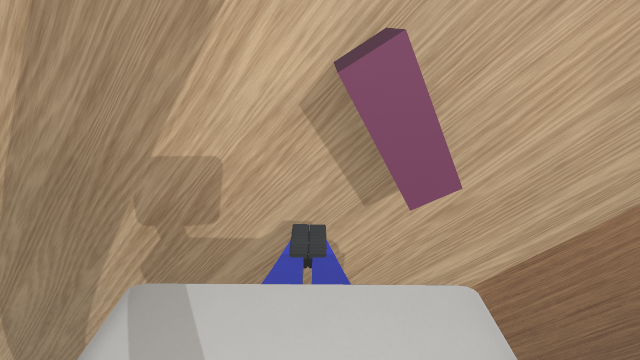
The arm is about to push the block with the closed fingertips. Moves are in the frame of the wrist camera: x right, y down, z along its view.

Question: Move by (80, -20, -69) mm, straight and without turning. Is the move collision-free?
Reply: Yes

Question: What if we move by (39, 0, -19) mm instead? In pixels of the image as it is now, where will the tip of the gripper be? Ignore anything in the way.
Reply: (389, 236)

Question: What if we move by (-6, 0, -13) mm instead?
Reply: (296, 233)

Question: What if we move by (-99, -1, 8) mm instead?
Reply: (138, 224)

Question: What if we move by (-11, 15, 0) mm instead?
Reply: (288, 257)

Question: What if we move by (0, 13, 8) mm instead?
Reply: (309, 248)
